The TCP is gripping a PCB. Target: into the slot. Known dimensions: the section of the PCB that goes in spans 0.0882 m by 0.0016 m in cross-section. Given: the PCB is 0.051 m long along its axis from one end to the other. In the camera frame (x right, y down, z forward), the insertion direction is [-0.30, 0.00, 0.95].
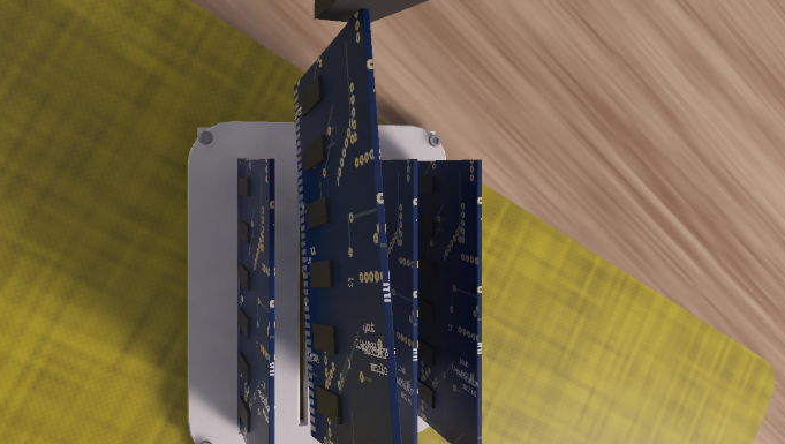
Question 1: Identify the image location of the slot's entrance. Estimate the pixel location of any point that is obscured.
(302, 291)

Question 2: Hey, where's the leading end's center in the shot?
(304, 252)

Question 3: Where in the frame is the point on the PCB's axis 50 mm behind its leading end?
(381, 236)

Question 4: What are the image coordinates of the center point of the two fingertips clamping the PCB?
(340, 239)

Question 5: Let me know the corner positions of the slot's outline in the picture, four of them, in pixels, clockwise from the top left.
(299, 165), (305, 165), (305, 418), (299, 418)

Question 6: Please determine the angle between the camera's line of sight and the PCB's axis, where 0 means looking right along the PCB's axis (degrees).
16 degrees

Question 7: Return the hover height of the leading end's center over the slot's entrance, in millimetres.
47.7 mm

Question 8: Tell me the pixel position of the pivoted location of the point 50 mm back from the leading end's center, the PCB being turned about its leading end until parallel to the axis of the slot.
(378, 289)

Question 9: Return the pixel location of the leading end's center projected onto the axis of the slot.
(350, 327)

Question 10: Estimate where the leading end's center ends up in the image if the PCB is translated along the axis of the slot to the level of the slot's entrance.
(266, 233)

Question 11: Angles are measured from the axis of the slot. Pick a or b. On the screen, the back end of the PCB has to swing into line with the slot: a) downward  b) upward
a

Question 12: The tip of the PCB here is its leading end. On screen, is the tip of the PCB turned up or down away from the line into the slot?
down

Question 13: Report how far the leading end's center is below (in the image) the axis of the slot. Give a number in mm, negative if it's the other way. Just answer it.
-20.1

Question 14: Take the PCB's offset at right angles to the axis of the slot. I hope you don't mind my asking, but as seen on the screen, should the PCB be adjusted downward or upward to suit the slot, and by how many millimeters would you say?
Downward, 20.1 mm

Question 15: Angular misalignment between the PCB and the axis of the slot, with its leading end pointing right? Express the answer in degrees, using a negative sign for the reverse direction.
-1

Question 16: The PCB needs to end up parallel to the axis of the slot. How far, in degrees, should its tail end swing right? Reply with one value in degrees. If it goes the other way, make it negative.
-1
